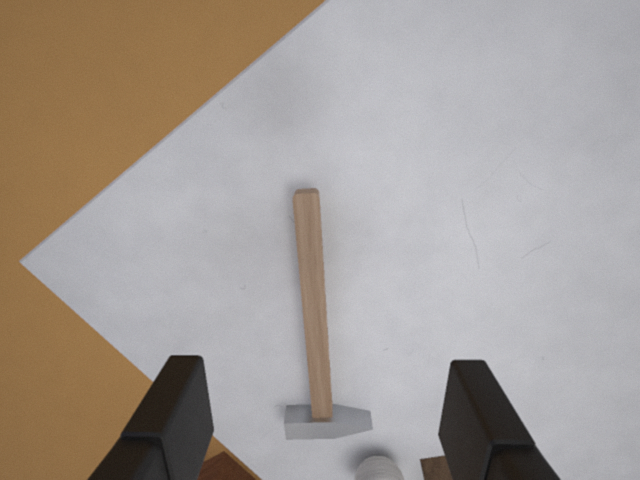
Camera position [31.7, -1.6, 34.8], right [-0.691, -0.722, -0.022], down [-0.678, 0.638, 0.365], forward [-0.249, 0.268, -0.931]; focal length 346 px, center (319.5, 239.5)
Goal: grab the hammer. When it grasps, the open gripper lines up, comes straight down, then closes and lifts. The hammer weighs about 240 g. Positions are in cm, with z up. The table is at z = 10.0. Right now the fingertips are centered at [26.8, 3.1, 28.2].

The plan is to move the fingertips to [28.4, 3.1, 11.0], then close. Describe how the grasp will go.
It swings in the fingers, since they grip too far from its center of mass.
